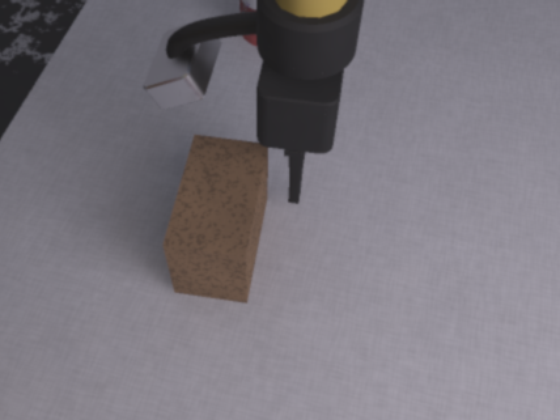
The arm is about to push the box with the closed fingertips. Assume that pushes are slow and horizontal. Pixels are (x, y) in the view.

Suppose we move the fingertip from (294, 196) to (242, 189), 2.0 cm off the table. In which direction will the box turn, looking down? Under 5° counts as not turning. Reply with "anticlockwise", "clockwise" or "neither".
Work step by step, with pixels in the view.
In the view, it goes mostly left.
The center of mass is at (220, 219). Projected to the push's height, it's at (221, 230).
The push's line passes above the center of mass.
Pushing left, above the center of mass, turns it counterclockwise.
Answer: anticlockwise
